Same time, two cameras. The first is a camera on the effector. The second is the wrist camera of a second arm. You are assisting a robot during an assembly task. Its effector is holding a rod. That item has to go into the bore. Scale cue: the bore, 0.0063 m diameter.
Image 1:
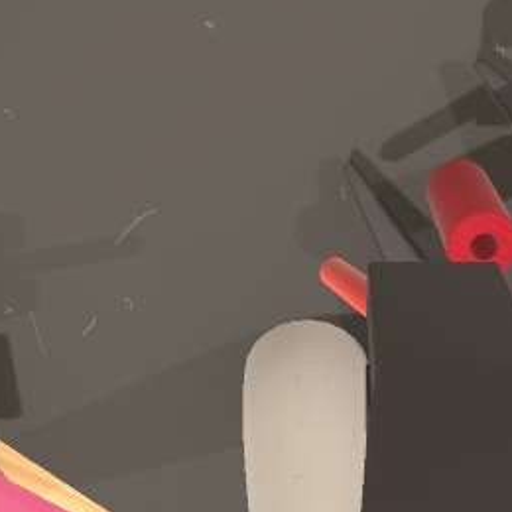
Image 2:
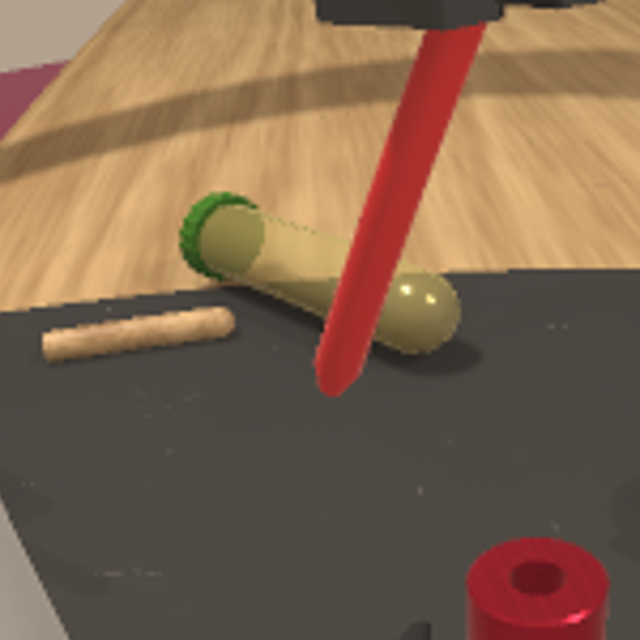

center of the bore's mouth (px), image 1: (484, 246)
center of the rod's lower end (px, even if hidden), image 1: (328, 267)
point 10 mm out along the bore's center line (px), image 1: (493, 267)
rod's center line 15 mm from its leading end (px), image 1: (354, 286)
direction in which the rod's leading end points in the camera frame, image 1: [-0.32, -0.27, 0.91]
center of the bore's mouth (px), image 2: (537, 577)
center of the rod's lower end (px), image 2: (330, 389)
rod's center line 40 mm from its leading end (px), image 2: (432, 90)
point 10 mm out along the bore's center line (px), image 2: (539, 503)
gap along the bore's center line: 12 mm
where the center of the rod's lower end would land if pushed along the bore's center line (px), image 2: (338, 469)
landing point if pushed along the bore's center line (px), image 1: (327, 243)

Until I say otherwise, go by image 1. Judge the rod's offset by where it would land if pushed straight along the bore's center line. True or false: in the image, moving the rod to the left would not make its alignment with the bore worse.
False

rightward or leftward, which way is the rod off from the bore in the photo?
leftward

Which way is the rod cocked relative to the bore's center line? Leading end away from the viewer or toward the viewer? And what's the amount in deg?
away, 6°

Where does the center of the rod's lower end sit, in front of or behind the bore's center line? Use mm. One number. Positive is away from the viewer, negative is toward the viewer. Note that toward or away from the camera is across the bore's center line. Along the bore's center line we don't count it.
-10

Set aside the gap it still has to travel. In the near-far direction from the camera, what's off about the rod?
It's too near the camera.

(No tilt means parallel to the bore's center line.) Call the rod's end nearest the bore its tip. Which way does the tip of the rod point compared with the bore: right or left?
Left

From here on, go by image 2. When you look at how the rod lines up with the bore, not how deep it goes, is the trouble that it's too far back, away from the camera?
Yes

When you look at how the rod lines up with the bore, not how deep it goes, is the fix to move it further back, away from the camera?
No
